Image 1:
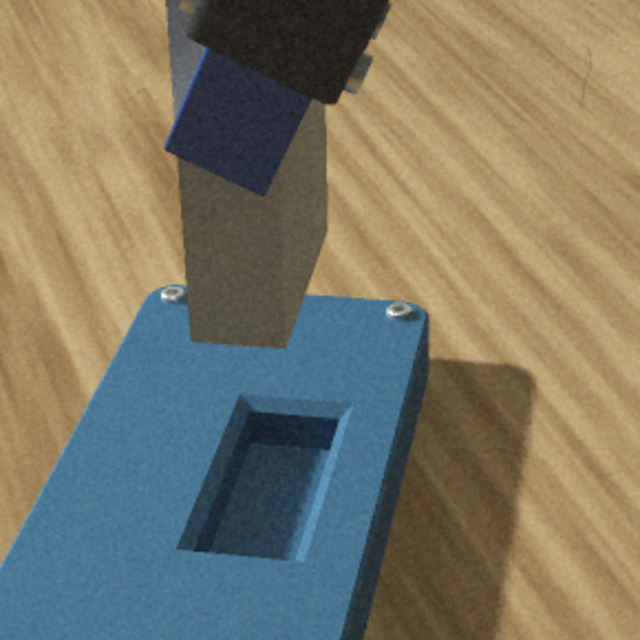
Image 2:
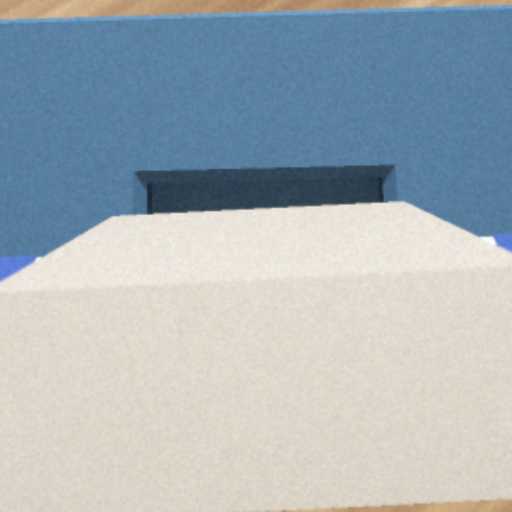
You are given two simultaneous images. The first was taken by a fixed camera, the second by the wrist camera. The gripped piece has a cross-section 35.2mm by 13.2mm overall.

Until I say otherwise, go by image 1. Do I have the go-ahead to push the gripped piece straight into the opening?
Yes. It's lined up and straight, so guide it straight in.
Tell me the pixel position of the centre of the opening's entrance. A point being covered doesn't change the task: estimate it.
(269,472)
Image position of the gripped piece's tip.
(263,283)
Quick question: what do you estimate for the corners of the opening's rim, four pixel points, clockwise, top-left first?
(248,401), (339,409), (293,552), (192,542)
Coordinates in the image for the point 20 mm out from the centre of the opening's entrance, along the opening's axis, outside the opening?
(263,364)
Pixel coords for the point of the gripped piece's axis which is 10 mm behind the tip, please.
(260,220)
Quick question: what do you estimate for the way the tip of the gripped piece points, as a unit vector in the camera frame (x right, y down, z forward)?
[0.02, 0.83, 0.55]
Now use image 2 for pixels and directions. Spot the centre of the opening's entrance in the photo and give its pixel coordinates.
(265,232)
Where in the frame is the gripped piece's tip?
(261,266)
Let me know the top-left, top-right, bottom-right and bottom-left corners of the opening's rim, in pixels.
(145,183), (383,178), (389,282), (145,287)
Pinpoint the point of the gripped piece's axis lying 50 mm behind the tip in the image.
(264,374)
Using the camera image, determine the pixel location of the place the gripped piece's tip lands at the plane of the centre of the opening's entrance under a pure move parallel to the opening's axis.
(265,236)
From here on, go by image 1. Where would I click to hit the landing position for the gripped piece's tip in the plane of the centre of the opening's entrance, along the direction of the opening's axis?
(273,472)
